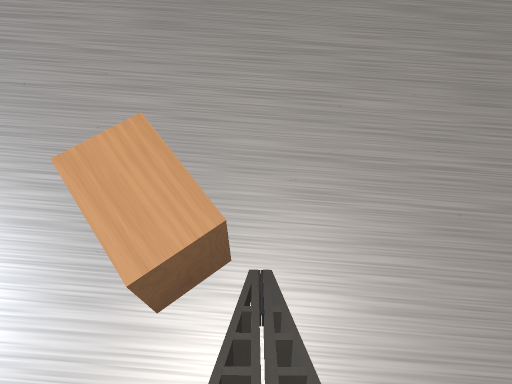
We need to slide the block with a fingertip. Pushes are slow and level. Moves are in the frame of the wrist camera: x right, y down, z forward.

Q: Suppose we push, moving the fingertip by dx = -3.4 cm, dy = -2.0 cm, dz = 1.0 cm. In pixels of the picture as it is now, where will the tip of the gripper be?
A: (167, 215)

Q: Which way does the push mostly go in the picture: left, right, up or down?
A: left

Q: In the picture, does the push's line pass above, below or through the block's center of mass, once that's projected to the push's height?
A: Through it

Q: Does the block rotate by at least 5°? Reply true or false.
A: false

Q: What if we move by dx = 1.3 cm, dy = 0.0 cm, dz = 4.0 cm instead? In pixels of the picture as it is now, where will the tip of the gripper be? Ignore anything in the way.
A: (287, 255)

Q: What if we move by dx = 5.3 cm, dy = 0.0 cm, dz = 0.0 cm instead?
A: (415, 276)

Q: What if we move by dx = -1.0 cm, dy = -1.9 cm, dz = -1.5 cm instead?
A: (228, 222)
